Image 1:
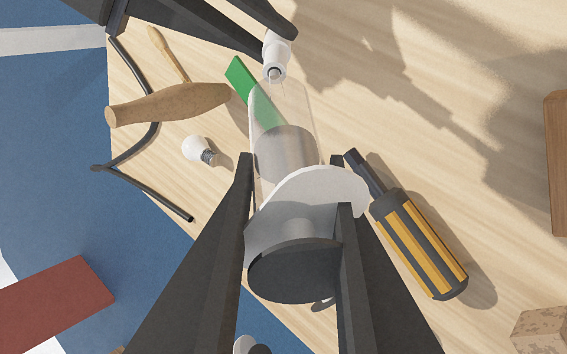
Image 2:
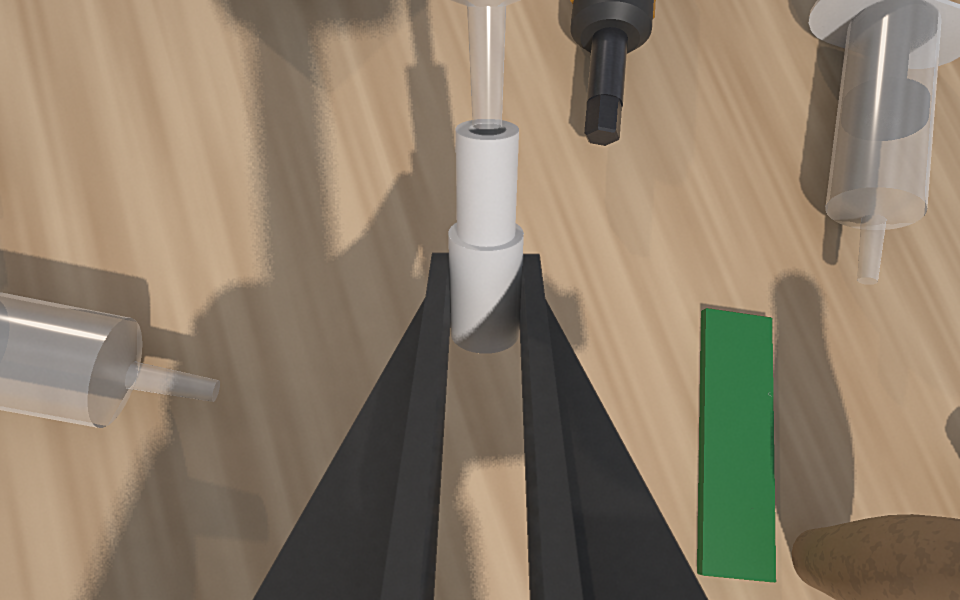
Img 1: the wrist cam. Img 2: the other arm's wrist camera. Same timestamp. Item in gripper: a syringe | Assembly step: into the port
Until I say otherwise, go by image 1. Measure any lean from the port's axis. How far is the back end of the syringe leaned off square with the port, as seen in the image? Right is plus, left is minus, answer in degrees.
7.4°

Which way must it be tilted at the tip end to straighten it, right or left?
right

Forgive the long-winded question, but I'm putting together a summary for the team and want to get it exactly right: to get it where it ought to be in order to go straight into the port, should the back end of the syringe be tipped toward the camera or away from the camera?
Toward

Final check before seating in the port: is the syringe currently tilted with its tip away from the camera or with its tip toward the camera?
It is tilted with its tip 2.5° toward the camera.

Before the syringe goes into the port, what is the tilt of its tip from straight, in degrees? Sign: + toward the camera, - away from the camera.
+2.5°
